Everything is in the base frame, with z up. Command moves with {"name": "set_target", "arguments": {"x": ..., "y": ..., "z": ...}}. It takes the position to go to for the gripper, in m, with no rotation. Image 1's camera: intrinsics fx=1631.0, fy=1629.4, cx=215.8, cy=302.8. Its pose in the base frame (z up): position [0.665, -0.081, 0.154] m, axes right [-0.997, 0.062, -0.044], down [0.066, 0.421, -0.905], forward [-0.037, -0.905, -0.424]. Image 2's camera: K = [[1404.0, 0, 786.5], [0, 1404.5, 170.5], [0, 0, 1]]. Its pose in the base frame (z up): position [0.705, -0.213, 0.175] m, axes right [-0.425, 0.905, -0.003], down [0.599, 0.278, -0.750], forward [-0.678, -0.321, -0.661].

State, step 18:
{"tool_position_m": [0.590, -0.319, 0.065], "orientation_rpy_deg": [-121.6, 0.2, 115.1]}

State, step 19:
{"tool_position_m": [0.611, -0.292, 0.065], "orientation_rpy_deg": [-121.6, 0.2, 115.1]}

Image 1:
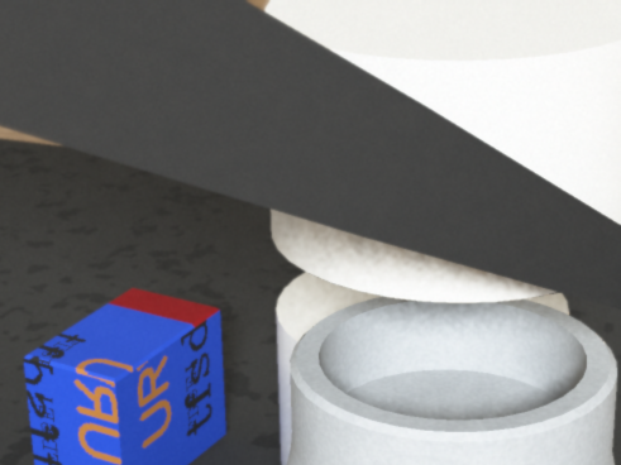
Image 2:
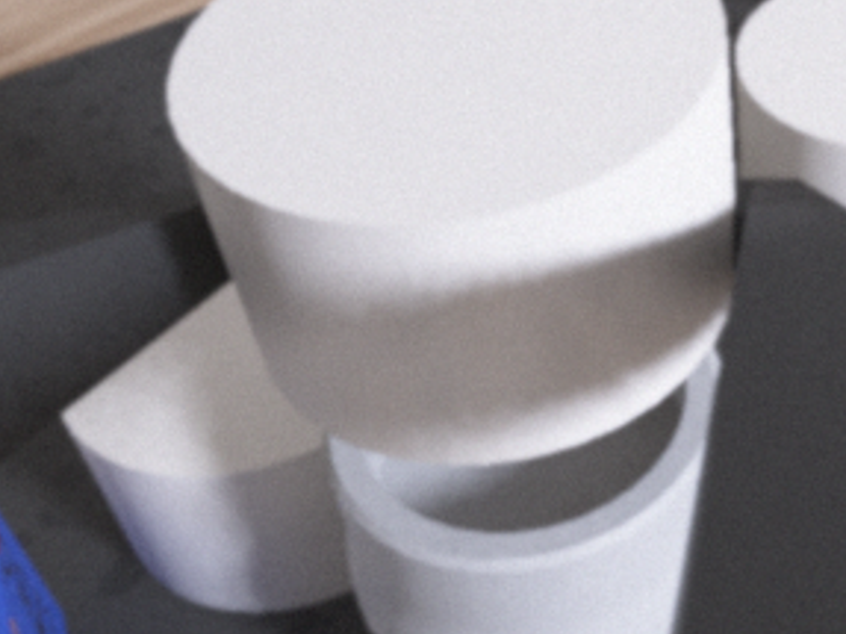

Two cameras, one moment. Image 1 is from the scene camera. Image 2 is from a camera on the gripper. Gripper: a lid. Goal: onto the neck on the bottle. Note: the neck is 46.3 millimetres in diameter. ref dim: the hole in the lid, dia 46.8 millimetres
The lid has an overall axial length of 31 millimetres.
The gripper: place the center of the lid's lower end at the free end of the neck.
{"name": "set_target", "arguments": {"x": 0.611, "y": -0.292, "z": 0.045}}

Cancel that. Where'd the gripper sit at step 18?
[0.590, -0.319, 0.065]

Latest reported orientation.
[-121.6, 0.2, 115.1]

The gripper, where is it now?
[0.611, -0.292, 0.065]

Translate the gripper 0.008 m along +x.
{"name": "set_target", "arguments": {"x": 0.619, "y": -0.292, "z": 0.065}}
